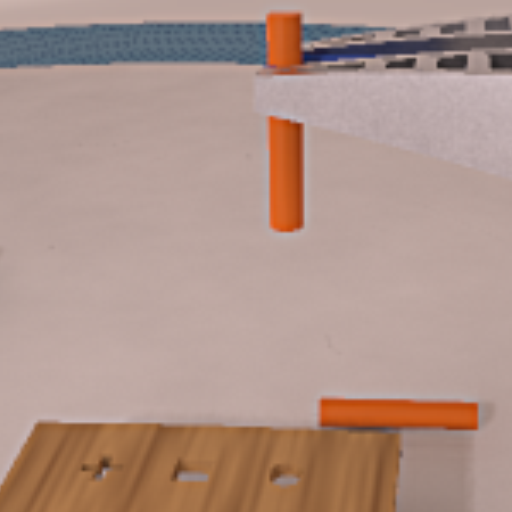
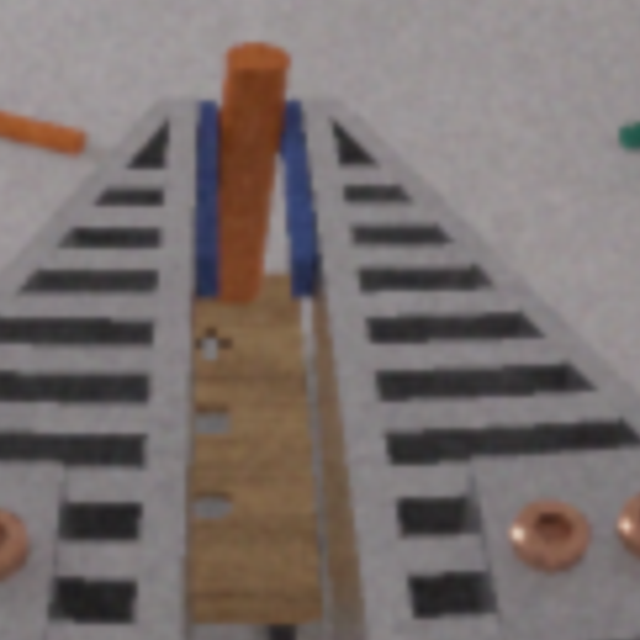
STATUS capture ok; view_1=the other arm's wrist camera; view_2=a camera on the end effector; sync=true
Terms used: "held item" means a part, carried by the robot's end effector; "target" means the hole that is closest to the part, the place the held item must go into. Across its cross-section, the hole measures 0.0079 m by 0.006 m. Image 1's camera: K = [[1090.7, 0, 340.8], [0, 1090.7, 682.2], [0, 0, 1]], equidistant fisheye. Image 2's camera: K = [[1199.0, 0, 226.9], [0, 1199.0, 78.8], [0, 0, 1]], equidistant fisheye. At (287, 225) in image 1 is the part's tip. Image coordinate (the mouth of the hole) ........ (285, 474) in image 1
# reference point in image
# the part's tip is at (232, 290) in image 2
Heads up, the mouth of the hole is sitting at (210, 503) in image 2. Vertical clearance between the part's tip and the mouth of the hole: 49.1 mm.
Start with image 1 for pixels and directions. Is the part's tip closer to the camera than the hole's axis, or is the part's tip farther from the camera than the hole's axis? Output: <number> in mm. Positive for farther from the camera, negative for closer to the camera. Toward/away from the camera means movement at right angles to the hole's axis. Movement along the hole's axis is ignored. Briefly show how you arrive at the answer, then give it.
Image 1: tip at (287, 225), hole at (285, 474)
Image 2: tip at (232, 290), hole at (210, 503)
Let g be the gap along the axis, d the offset away from image 1's camera, and s the offset to the right in image 1
s ≈ 1.6 mm
In image 1 it looks 42.6 mm out along the axis: 0.83 g + 0.56 d = 42.6
In image 2 it looks 3.8 mm across the axis (right is positive): 0.99 d + 0.12 s = 3.8
Solving: g = 48.9 mm, d = 3.6 mm
Final answer: 3.6
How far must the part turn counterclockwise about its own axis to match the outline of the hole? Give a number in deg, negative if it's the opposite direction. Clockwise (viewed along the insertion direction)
-6
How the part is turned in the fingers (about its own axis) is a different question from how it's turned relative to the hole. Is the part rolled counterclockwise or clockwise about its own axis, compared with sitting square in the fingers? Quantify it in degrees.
6 degrees counterclockwise
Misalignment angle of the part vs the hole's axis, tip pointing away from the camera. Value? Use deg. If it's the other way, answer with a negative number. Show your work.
If it were straight, the part would be seen about 69° from end-on
It's seen about 74° from end-on
Its rear end leans 74 - 69 = 5° farther from the camera, so its tip points closer to the camera
Final answer: -5
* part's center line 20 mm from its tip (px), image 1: (285, 112)
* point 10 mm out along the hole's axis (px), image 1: (284, 429)
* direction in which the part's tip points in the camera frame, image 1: [-0.01, 0.76, 0.65]
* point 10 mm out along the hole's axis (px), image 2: (209, 465)
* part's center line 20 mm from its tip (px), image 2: (245, 171)
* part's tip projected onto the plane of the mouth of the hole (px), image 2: (233, 508)
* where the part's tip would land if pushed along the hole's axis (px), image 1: (293, 463)
